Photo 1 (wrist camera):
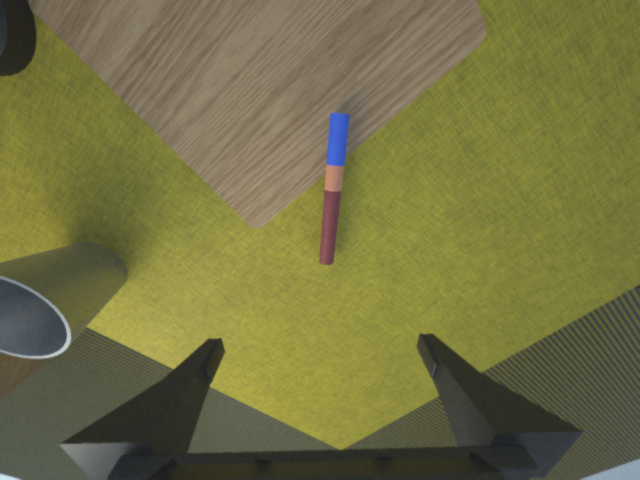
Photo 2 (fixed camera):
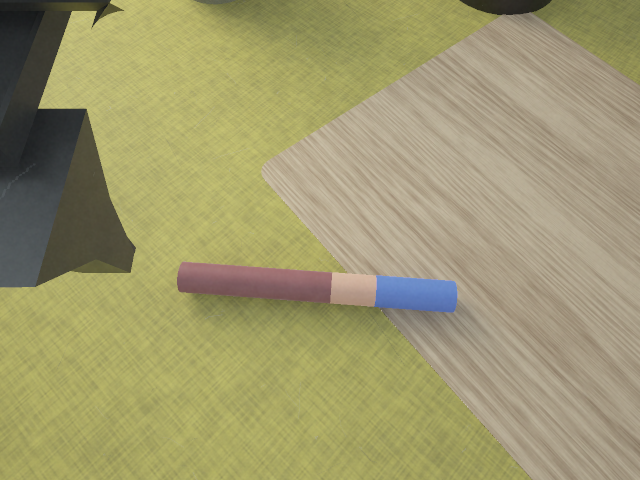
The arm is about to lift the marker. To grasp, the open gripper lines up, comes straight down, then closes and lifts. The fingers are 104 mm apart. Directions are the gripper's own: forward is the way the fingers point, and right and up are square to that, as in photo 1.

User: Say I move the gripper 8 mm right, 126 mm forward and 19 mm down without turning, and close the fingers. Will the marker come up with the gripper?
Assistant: Yes
